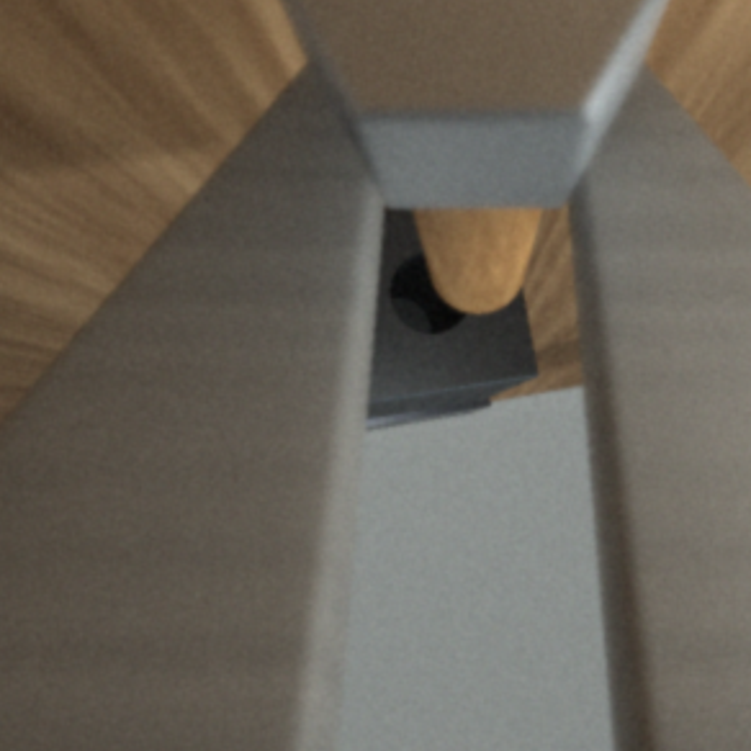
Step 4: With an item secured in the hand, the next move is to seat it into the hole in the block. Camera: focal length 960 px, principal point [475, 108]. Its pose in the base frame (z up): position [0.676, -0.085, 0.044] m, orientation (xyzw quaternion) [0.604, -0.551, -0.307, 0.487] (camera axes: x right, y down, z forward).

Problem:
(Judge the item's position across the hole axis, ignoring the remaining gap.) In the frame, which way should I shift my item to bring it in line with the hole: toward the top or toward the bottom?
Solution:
top
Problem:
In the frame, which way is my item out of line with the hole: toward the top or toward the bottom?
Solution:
bottom
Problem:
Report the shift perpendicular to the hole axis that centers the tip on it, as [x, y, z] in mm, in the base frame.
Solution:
[0.0, 0.1, -3.4]
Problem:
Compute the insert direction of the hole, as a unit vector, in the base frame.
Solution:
[-1.00, 0.00, 0.00]
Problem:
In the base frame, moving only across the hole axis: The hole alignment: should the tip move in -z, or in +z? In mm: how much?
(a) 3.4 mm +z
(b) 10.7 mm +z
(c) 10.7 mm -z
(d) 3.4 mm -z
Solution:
d
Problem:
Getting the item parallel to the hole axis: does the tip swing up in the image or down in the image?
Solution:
Down
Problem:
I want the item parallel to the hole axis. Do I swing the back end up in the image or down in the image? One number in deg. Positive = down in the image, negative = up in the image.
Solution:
-2
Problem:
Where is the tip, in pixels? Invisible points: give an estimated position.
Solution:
[478, 266]
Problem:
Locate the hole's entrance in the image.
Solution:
[431, 292]
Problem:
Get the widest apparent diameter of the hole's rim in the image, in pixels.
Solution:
83 px
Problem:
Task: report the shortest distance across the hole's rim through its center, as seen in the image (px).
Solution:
81 px
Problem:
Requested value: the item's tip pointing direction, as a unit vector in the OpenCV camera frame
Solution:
[0.00, 0.34, 0.94]
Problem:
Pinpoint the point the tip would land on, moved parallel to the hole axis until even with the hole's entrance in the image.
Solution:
[434, 311]
